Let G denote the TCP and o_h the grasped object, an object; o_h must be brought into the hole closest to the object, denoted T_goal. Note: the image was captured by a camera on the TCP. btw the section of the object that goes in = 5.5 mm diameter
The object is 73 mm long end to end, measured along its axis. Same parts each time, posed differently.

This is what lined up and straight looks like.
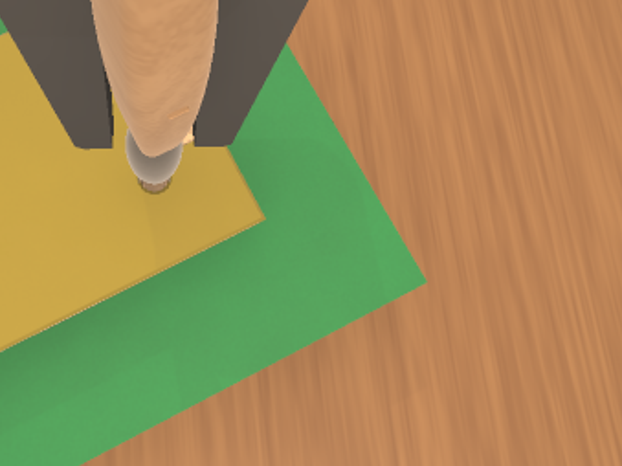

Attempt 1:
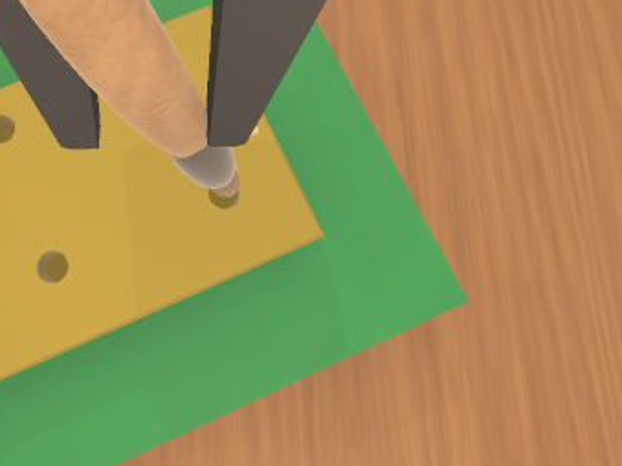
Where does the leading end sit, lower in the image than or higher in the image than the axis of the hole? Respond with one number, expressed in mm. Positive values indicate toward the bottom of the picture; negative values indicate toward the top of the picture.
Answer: 0.0
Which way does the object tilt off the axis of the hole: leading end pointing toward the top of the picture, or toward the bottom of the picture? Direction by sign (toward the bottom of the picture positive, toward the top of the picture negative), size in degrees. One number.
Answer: 2.0
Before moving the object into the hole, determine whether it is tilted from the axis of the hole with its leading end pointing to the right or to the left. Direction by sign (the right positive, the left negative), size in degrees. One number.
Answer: 15.9
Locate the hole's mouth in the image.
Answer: (224, 192)
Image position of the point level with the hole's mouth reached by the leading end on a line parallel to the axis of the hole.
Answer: (218, 193)

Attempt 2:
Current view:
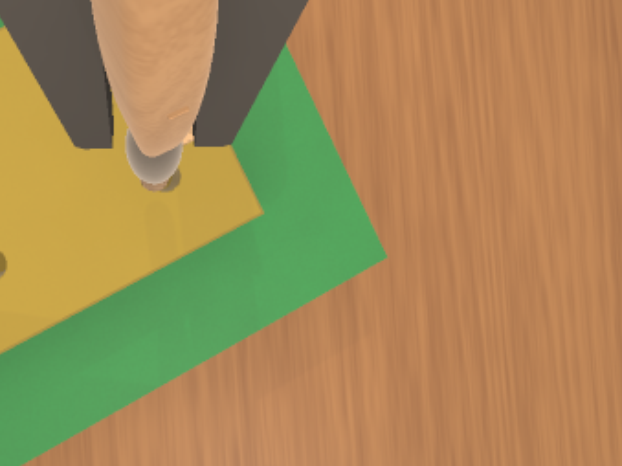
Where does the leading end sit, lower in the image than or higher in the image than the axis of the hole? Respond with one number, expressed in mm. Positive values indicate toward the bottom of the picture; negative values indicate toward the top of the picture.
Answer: 0.1
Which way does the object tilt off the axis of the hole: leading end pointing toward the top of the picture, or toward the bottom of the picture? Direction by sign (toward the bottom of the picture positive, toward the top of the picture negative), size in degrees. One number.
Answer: 11.0
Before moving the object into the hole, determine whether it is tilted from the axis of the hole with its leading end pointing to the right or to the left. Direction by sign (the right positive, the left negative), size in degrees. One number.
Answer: 8.8
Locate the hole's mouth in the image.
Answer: (165, 176)
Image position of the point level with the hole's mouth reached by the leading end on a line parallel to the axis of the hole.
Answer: (149, 177)

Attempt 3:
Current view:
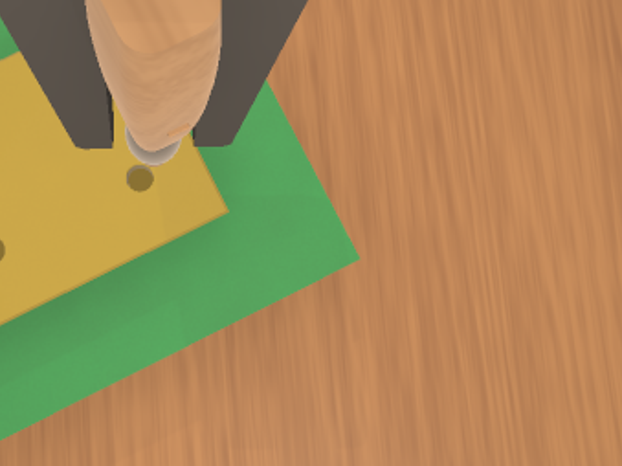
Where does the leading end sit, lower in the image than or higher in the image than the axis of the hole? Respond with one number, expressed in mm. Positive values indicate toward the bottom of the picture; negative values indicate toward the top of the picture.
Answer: -3.1
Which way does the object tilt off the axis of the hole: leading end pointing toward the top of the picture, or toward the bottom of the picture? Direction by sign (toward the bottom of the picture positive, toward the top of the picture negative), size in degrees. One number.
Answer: 0.0
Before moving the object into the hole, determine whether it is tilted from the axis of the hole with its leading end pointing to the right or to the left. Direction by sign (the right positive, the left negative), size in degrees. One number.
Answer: 0.0
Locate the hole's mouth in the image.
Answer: (139, 178)
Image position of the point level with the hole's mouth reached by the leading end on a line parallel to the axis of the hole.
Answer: (154, 164)

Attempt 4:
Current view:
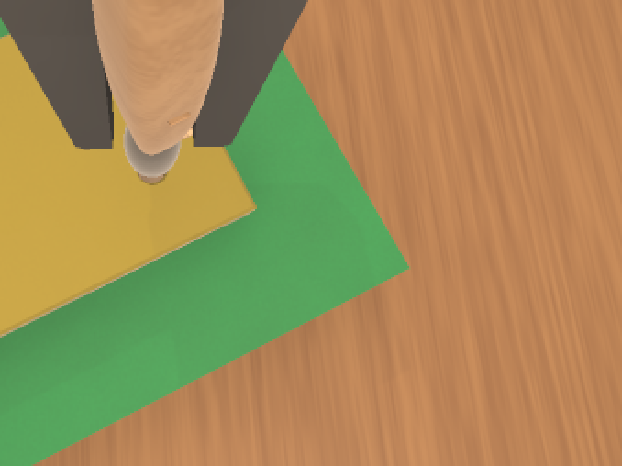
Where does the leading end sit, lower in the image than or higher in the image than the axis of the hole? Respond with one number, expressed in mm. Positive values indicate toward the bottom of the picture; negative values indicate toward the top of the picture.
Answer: 1.3
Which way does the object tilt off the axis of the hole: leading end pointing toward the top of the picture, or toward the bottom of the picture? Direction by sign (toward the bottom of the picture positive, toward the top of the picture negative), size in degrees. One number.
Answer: -2.2
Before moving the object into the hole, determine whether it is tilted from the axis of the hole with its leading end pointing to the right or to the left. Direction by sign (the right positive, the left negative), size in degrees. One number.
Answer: -0.6
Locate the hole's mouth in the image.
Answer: (152, 168)
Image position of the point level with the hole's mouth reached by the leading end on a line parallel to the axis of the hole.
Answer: (151, 175)

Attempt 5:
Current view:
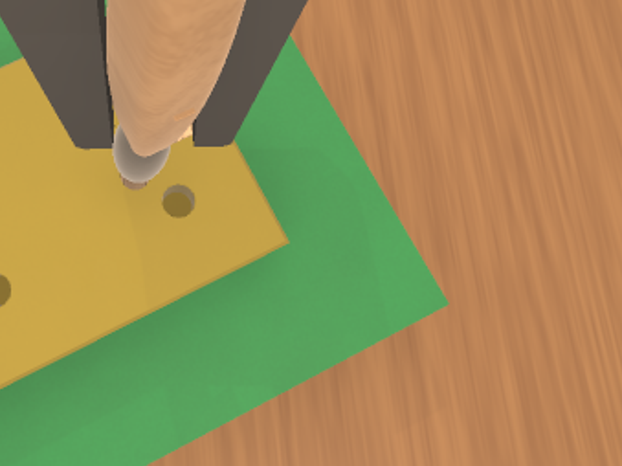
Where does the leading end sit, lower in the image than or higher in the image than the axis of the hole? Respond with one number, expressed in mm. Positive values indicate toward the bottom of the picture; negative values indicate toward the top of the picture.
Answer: -4.5
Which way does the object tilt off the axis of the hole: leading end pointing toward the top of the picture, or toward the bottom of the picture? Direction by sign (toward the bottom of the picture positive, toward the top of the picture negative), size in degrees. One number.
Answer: -0.4
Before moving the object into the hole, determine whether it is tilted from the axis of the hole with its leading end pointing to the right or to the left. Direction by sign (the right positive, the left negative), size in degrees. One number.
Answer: -4.4
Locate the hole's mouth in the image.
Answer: (178, 200)
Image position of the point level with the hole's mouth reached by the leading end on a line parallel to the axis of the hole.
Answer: (135, 177)

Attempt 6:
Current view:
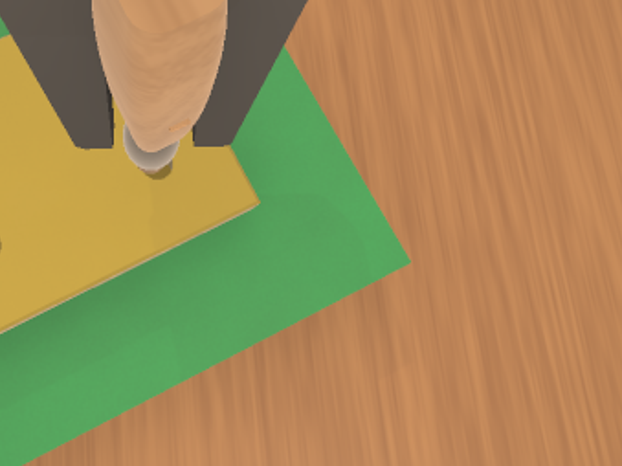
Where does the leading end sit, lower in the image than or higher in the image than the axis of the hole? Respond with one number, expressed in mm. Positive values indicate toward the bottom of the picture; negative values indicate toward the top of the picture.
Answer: 0.7
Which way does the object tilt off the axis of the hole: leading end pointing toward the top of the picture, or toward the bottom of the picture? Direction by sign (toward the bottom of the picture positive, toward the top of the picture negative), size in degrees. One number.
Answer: -4.8
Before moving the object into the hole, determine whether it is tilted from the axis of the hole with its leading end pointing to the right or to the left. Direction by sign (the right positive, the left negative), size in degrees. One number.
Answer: -0.9
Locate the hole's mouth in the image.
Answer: (157, 164)
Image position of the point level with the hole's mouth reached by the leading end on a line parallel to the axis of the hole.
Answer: (150, 167)

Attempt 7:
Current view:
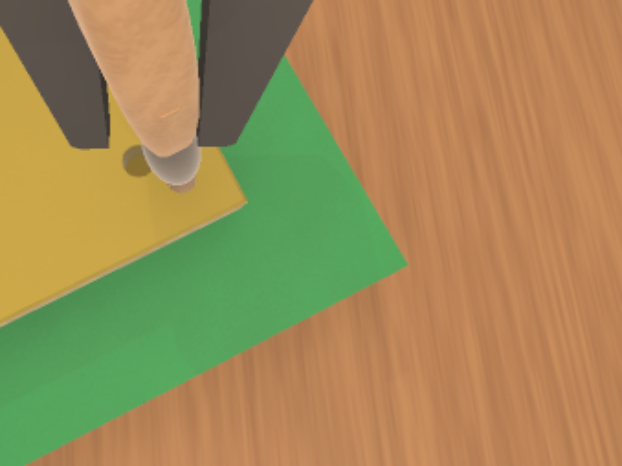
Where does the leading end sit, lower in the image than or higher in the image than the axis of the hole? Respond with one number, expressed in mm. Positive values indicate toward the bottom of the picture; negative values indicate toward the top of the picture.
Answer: 3.8
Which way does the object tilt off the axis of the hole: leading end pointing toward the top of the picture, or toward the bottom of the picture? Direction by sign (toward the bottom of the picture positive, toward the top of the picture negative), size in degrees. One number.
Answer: 0.0
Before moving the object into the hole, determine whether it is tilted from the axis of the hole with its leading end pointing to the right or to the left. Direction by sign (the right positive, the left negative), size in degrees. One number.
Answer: 6.2
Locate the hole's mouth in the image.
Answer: (138, 160)
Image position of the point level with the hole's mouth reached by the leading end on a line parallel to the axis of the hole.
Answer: (181, 180)
